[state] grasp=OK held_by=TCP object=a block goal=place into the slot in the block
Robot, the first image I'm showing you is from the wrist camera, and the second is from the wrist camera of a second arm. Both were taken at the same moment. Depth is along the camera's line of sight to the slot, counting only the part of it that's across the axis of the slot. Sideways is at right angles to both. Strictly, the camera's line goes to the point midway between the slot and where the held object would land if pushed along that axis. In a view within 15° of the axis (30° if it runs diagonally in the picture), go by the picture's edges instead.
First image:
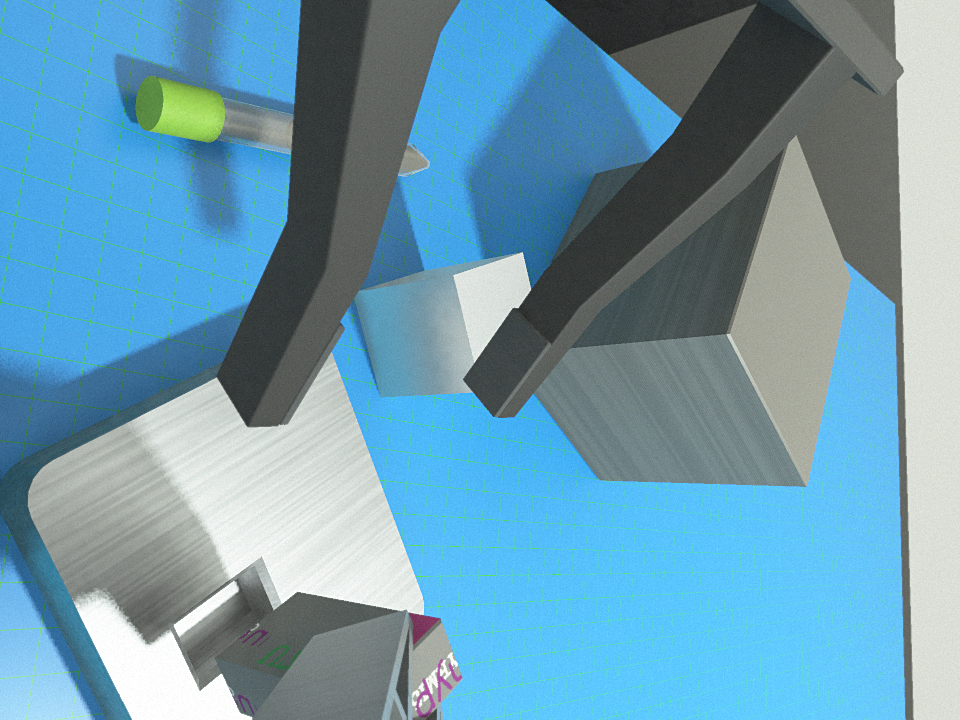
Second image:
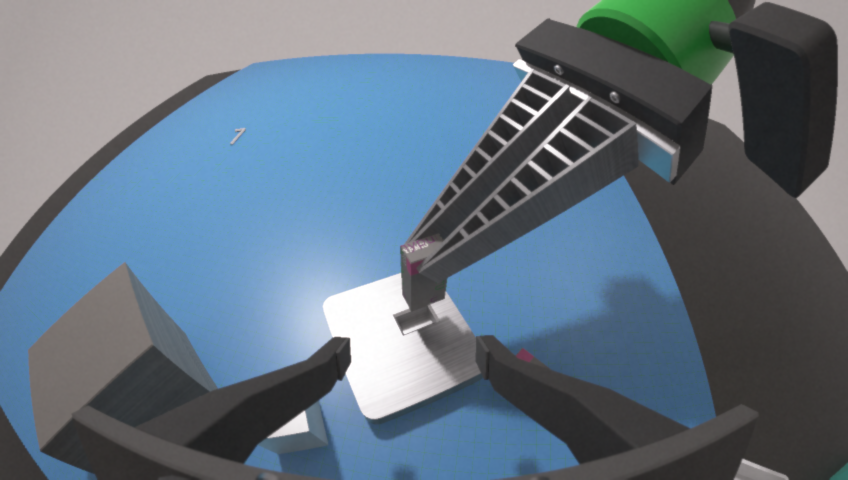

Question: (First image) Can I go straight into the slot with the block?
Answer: Not yet. Shift the block 3 mm toward the top of the picture and 3 mm to the far side. Then push it straight in.
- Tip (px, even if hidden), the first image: [268, 649]
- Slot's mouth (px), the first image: [231, 621]
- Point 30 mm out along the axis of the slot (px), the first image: [328, 643]
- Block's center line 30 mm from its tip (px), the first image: [378, 679]
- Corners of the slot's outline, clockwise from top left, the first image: [177, 626], [258, 566], [280, 616], [203, 680]
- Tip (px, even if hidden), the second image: [423, 297]
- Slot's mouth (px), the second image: [416, 317]
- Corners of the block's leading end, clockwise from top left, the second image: [403, 295], [434, 284], [443, 299], [411, 311]
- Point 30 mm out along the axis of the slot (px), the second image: [415, 286]
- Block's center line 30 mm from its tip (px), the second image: [424, 259]
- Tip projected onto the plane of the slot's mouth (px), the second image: [422, 314]
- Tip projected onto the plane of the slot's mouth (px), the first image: [214, 635]
